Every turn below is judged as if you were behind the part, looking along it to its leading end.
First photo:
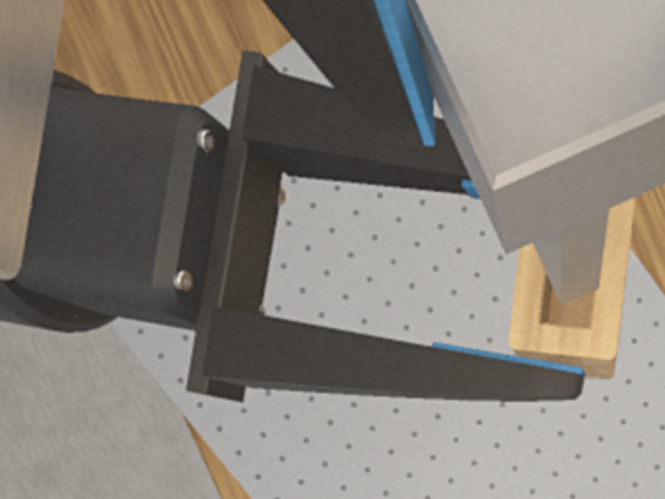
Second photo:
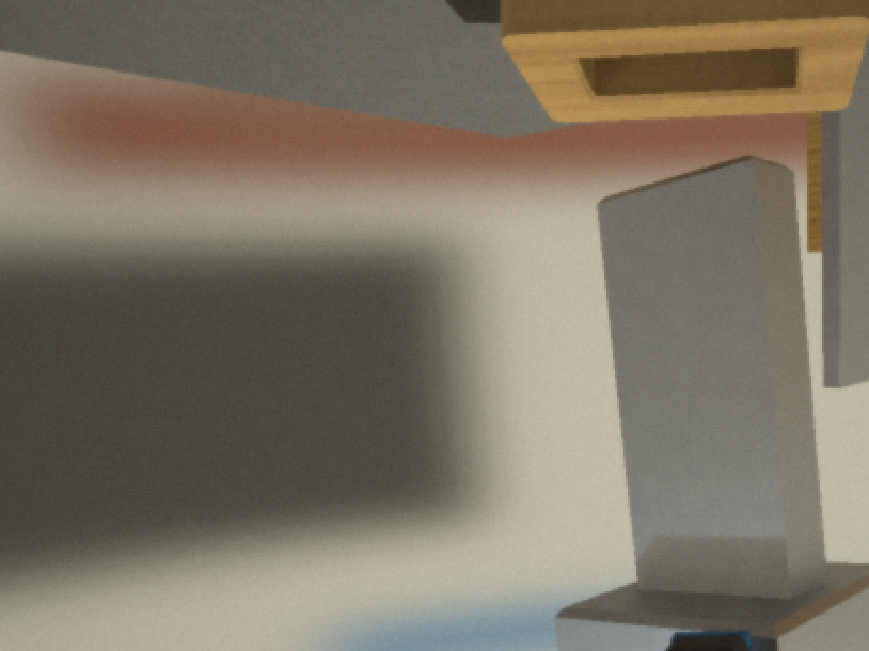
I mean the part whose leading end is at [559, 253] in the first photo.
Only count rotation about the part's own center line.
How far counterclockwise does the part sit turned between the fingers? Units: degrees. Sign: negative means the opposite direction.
+23

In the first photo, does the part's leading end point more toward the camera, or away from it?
Away
